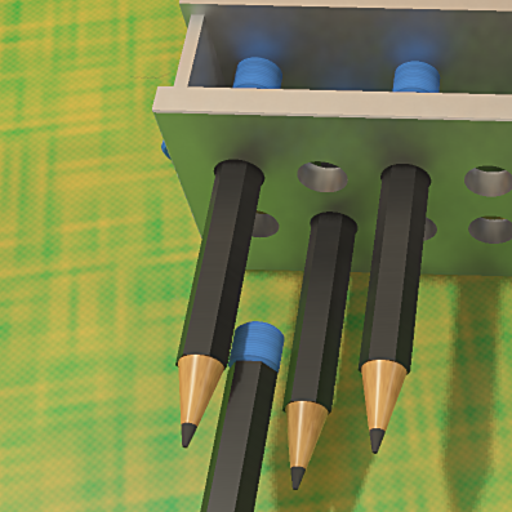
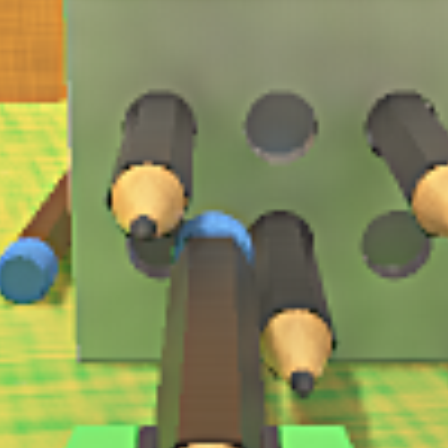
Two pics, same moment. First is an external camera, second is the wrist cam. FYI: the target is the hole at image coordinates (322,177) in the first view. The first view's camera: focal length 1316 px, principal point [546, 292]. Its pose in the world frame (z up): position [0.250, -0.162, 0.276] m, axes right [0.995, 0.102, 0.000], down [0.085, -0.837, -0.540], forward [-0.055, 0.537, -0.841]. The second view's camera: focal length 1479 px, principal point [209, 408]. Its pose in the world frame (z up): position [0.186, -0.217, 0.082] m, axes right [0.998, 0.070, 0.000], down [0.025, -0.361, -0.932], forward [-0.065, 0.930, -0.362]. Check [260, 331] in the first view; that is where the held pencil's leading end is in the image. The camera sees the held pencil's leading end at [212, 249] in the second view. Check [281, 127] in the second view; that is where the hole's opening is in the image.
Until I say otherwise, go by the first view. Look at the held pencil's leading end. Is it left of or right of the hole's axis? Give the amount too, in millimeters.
left, 8 mm

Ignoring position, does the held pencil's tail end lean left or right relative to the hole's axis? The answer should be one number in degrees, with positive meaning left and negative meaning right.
0

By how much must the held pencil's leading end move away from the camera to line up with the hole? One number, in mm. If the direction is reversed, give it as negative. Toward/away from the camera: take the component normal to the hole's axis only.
-13

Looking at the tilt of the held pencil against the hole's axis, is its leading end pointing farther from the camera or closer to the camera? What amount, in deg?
0 degrees
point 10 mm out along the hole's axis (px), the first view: [316, 212]
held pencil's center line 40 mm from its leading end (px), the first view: [229, 501]
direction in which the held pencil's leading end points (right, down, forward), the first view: [0.04, -0.84, 0.55]
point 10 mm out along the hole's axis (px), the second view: [284, 140]
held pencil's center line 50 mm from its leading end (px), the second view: [210, 371]
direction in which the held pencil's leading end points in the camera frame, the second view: [0.01, -0.36, 0.93]
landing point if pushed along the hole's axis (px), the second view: [212, 192]
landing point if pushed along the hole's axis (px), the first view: [282, 202]
